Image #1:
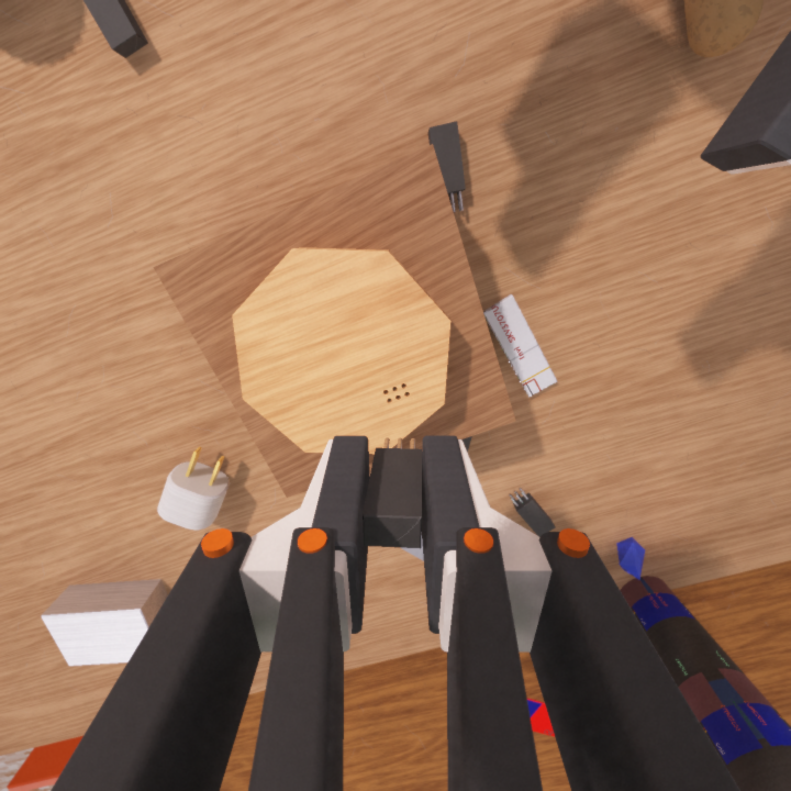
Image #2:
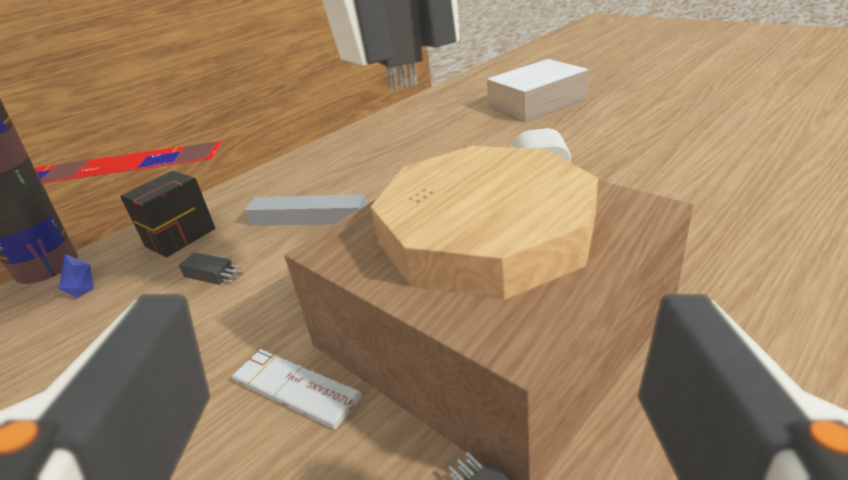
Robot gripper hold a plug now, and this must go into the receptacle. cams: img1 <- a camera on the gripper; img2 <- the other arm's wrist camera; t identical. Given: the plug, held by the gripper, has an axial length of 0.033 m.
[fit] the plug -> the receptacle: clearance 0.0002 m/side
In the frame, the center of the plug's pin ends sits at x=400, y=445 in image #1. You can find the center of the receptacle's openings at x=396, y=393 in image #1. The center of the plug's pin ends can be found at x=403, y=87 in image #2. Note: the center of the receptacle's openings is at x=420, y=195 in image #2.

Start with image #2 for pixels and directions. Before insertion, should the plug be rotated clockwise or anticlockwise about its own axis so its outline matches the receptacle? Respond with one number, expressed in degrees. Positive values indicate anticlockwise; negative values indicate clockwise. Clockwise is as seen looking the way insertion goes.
+21

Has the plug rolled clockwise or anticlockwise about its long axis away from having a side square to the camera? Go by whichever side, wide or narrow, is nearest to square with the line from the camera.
Anticlockwise

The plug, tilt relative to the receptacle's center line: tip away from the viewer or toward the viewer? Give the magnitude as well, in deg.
Toward, 3°

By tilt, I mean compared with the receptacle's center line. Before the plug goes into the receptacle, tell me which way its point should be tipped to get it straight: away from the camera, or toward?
Away

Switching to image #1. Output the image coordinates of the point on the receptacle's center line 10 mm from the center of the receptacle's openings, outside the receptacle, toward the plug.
x=396, y=404

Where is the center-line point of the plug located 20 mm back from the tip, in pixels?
x=395, y=491

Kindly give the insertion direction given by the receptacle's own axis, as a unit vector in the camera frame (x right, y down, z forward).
[0.00, -0.37, 0.93]

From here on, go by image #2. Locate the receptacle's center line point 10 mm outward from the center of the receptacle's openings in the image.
x=416, y=170

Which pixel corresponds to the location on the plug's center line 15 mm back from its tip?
x=398, y=37

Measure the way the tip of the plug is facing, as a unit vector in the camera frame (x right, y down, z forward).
[0.08, 0.86, 0.50]

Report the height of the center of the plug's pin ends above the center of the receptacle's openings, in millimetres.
39.6 mm

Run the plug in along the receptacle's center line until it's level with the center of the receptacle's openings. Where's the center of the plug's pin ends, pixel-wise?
x=418, y=196

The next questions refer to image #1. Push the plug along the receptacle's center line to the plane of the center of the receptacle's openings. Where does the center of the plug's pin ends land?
x=398, y=392
